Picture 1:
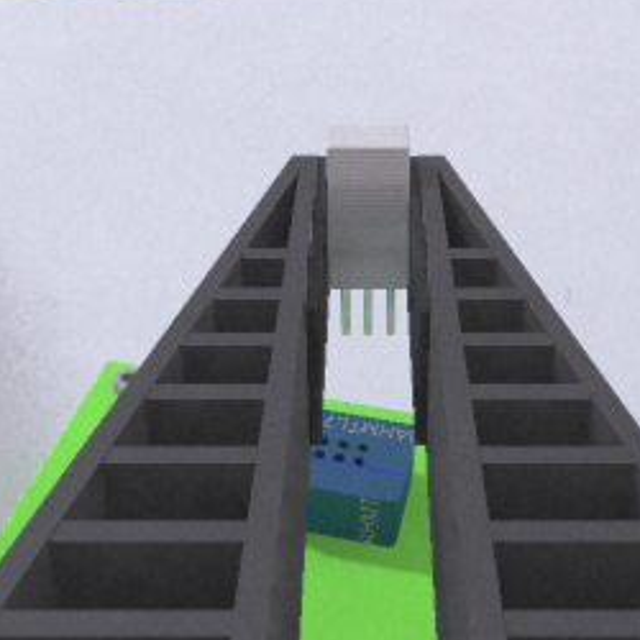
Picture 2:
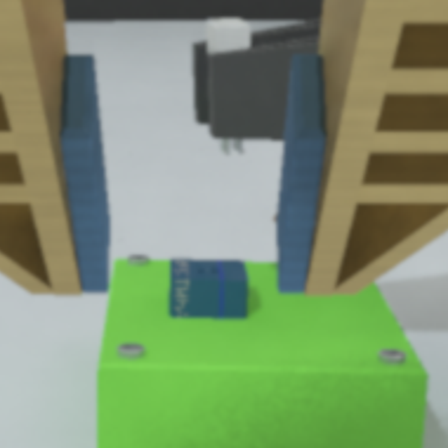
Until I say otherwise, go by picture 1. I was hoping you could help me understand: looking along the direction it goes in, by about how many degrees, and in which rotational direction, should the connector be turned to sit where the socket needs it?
11° clockwise
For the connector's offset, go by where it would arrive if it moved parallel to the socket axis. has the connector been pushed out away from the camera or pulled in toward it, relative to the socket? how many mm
pulled in toward the camera, 4 mm
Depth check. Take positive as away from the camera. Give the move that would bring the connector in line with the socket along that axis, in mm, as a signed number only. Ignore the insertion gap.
+4
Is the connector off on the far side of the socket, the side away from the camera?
No
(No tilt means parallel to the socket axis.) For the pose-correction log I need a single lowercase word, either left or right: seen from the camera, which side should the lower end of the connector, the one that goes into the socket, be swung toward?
left
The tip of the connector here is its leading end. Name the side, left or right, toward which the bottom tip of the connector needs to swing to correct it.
left
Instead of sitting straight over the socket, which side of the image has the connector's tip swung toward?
Right
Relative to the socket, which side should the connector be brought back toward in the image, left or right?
Left
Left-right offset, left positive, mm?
-2 mm
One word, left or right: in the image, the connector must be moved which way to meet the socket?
left
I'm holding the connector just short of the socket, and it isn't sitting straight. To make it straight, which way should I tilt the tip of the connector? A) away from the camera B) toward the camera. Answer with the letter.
A
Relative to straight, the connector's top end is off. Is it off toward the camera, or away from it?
away
